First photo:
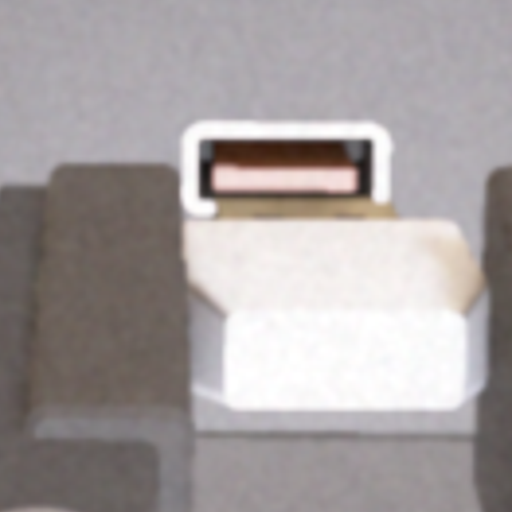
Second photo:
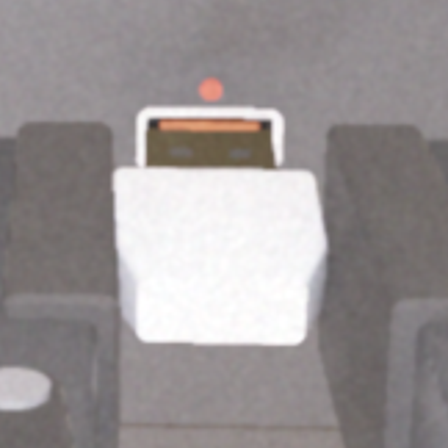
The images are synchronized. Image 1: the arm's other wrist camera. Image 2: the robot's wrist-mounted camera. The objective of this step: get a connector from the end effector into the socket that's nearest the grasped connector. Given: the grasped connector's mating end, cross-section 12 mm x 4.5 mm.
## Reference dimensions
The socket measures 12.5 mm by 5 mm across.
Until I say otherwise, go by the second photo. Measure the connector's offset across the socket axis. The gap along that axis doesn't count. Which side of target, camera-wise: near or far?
Near.
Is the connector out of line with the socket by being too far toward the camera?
Yes
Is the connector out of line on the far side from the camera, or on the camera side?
On the camera side, 2.1 mm.
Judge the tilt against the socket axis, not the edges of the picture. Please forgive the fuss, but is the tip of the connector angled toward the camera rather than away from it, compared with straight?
Yes
